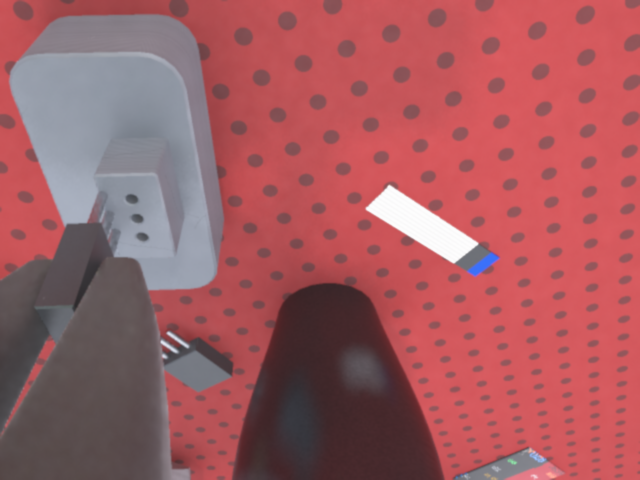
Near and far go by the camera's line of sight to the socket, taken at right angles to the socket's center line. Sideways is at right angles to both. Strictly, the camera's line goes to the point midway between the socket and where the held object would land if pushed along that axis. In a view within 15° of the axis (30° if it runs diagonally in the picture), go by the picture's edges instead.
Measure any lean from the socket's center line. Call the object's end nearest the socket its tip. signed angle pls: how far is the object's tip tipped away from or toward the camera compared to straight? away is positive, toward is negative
-3°
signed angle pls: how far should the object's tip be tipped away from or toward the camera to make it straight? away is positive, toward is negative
+3°
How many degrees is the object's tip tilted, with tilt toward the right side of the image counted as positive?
-2°
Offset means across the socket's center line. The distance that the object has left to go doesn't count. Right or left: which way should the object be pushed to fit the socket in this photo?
It should be pushed to the right.
